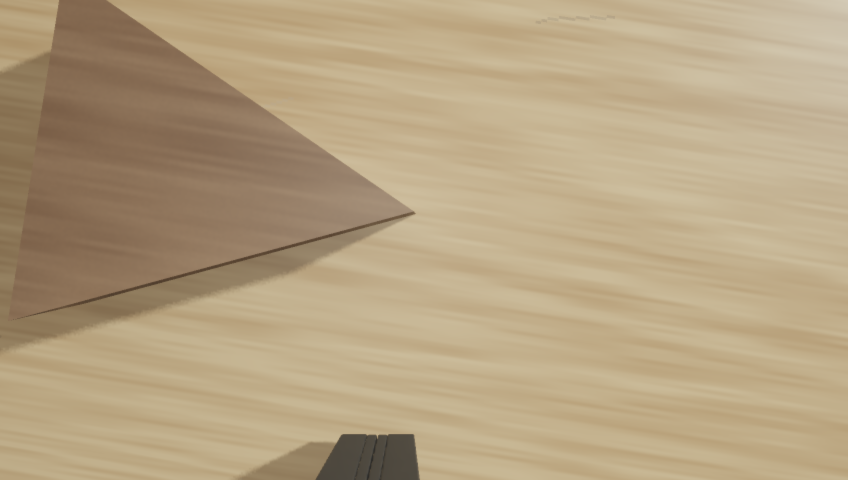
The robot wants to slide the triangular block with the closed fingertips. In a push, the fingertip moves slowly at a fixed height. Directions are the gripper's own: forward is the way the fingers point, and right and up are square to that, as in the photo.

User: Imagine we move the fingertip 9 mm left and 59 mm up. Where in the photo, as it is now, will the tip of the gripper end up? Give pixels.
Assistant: (329, 173)

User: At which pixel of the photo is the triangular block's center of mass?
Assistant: (188, 174)

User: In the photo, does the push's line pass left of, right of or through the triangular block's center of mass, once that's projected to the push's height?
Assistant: Right of it

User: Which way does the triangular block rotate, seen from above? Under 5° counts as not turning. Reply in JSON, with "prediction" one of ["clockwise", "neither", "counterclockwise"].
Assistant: {"prediction": "counterclockwise"}

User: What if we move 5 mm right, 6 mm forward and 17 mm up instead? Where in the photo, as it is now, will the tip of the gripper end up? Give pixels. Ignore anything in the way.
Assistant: (404, 376)
